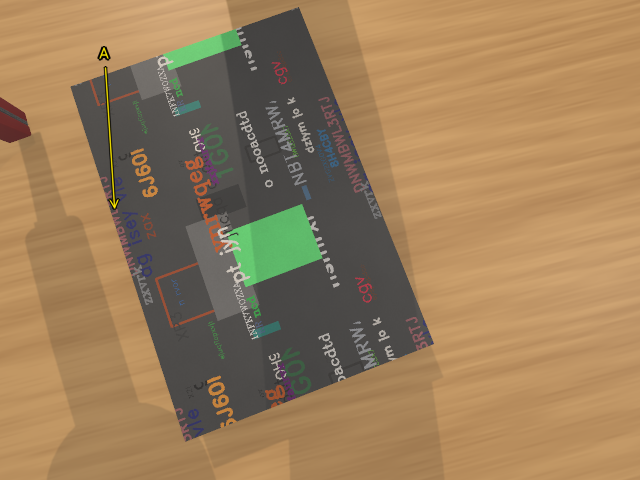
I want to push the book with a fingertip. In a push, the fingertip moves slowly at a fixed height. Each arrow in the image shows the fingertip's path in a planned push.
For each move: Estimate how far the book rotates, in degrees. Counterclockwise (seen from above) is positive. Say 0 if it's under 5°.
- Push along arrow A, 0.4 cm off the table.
26
